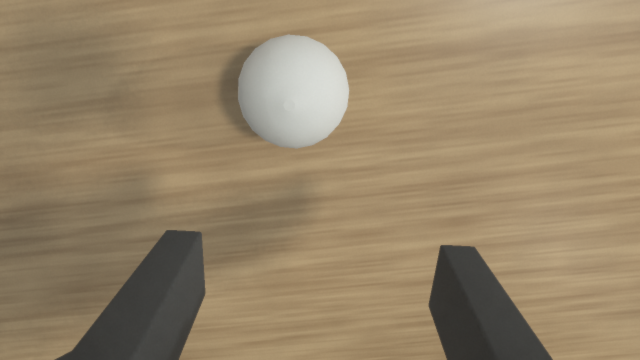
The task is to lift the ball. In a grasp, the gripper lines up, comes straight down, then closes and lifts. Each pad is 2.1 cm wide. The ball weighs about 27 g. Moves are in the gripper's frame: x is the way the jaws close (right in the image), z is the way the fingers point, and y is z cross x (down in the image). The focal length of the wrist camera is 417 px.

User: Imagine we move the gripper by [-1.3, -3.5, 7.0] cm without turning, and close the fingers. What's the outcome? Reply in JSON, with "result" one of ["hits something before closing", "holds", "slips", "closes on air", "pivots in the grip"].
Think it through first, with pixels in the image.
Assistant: Open fingertips: [213, 88] and [374, 97]
Their height above the table: 2.4 cm
Way in: clear.
The fingers overlap it by 2.0 cm from their tips.
Width at the pads: 4.3 cm
Once gripped, the pads press on it about 10° from head-on.
Weight: about 27 g
Center of mass: [293, 92], 0.1 cm horizontally from the middle of where it's gripped
The pads can hold that.
Answer: {"result": "holds"}

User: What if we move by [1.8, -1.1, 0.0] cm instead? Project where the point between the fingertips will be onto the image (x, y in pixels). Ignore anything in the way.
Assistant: [387, 240]

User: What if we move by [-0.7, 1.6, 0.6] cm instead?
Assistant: [295, 301]

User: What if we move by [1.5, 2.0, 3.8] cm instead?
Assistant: [356, 255]

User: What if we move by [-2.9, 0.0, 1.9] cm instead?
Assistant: [227, 230]

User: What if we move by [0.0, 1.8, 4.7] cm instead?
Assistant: [318, 238]

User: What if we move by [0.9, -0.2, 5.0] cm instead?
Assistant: [343, 191]
